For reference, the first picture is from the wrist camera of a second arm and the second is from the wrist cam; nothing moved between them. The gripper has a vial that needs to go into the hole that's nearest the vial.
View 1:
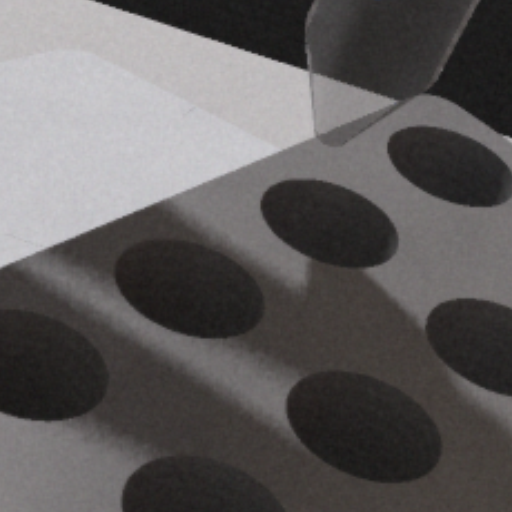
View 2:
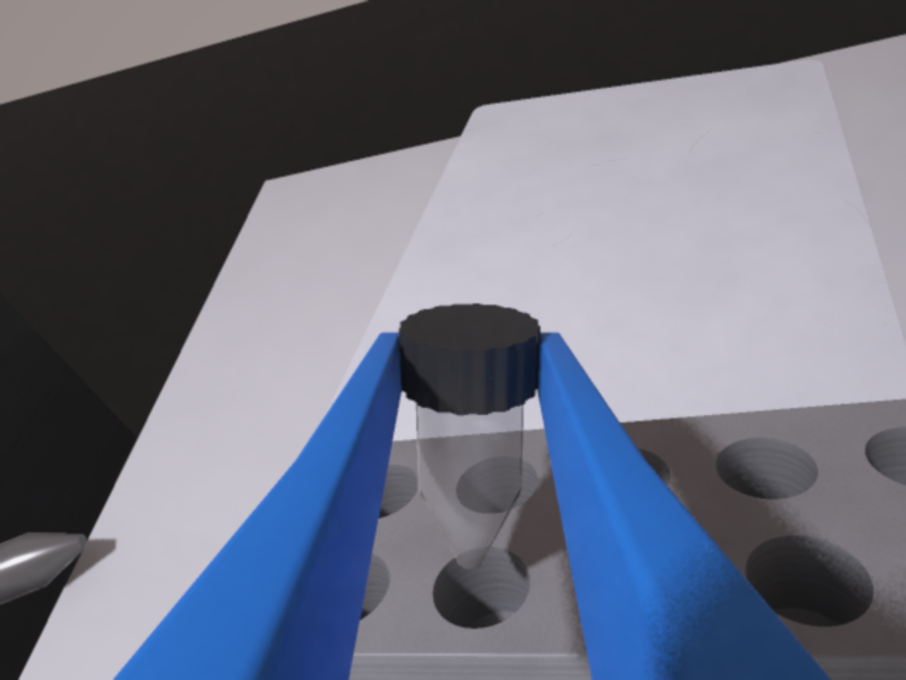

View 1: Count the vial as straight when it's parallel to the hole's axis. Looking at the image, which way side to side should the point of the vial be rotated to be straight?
Right
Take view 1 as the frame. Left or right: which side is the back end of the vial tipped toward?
Right
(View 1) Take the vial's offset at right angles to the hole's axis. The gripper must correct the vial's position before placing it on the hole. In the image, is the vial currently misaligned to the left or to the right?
To the left
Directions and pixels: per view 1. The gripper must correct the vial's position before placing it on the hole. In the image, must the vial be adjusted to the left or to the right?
To the right
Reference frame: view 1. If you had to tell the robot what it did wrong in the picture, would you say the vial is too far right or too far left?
I'd say it's too far left.
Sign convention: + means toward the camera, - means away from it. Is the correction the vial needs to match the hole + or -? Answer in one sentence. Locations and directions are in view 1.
The correction is +.
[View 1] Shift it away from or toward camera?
Toward
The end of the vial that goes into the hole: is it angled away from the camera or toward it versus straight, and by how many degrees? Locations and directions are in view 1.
Away from the camera, 13.8°
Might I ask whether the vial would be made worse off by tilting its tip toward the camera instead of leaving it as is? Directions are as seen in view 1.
No
